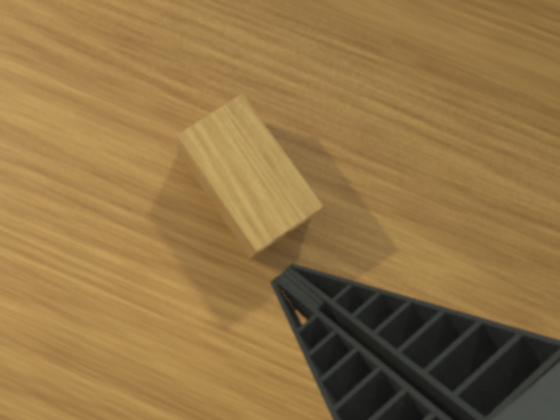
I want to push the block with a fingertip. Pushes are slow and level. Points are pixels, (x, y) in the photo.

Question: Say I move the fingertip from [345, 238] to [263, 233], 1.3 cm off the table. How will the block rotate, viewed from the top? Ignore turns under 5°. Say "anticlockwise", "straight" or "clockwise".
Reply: clockwise
